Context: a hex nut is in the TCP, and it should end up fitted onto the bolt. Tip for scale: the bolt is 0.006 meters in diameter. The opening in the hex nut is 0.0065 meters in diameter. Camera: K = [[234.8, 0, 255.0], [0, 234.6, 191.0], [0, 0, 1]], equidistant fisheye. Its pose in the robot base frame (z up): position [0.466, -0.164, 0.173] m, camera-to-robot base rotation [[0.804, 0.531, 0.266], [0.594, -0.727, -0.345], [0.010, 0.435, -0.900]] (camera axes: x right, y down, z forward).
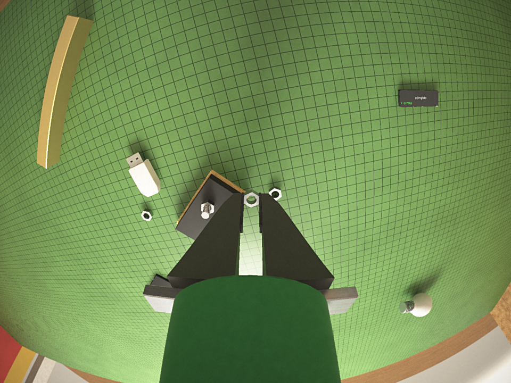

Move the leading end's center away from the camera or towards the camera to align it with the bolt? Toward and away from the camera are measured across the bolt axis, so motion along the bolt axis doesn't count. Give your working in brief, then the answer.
Leading end at (251, 196), bolt at (205, 215)
Gap along the axis ≈ 4.2 mm
Pushed straight on, it lands at (251, 193)
Its miss has a component of 30.3 px towards the camera
Scale that way ≈ 1.24 px/mm
Offset = 30.3 / 1.24 = 24.4 mm
Final answer: away
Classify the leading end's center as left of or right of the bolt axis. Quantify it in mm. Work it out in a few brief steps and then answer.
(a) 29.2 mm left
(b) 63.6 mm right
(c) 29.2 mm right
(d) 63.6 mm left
Leading end at (251, 196), bolt at (205, 215)
Gap along the axis ≈ 4.2 mm
Pushed straight on, it lands at (251, 193)
Its miss has a component of 41.4 px right
Scale that way ≈ 1.42 px/mm
Offset = 41.4 / 1.42 = 29.2 mm
Final answer: c
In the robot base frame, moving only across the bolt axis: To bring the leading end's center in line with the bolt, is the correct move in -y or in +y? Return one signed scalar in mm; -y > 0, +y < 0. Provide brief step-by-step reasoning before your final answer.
Move right ≈ -29.1 mm, along [0.92, 0.40, 0.00]
Move away from the camera ≈ 24.5 mm, along [0.40, -0.92, 0.00]
y: -29.1 × 0.4 + 24.5 × -0.92 = -34.2 mm
Final answer: +34.2
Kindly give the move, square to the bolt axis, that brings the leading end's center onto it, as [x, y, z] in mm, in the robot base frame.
[-16.8, -34.1, 0.0]
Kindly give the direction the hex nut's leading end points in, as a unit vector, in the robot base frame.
[0.01, -0.03, -1.00]
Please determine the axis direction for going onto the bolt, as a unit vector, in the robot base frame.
[0.00, 0.00, -1.00]
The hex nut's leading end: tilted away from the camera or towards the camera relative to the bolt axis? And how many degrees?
Unclear from this view: somewhere between 6 degrees towards and 24 degrees away. I'd look again from closer, or from another side.
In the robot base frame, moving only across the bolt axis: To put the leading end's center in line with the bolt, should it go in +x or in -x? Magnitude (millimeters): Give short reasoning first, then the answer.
Move right ≈ -29.1 mm, along [0.92, 0.40, 0.00]
Move away from the camera ≈ 24.5 mm, along [0.40, -0.92, 0.00]
x: -29.1 × 0.92 + 24.5 × 0.4 = -17.0 mm
Final answer: 17.0 mm -x
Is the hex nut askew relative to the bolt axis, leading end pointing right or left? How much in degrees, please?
Hard to tell from this view: somewhere between 26 degrees left and 4 degrees right. A closer look or another angle would help.
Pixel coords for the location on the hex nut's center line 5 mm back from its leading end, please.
(251, 199)
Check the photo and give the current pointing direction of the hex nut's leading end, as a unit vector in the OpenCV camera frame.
[-0.02, -0.41, 0.91]
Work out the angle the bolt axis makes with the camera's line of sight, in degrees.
34
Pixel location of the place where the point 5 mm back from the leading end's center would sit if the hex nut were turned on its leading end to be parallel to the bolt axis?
(251, 200)
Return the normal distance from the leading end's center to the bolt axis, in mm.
38.0
